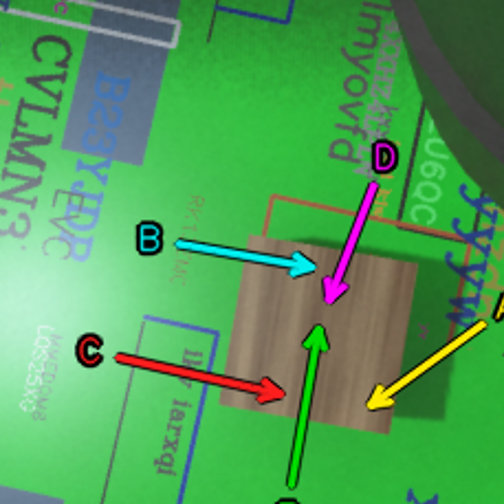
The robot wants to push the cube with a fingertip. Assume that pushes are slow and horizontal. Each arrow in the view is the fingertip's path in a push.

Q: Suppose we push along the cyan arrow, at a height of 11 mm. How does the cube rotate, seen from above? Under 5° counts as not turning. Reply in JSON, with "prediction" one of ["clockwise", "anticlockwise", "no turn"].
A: {"prediction": "clockwise"}
